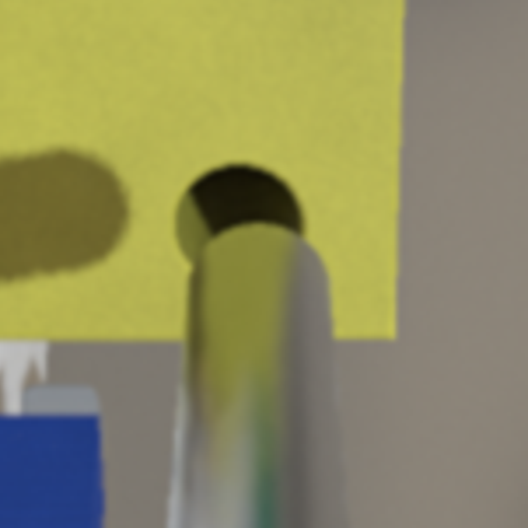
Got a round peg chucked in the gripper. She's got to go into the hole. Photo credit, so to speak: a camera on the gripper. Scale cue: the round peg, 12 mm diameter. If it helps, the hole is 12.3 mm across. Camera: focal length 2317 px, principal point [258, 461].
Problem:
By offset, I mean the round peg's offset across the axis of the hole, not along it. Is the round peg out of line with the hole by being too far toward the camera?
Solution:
Yes
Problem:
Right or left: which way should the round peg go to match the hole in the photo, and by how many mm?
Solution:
Left, 2 mm
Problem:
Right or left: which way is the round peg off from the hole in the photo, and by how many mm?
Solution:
Right, 2 mm
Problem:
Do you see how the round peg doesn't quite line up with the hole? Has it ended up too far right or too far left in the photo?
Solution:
It's ended up too far right.
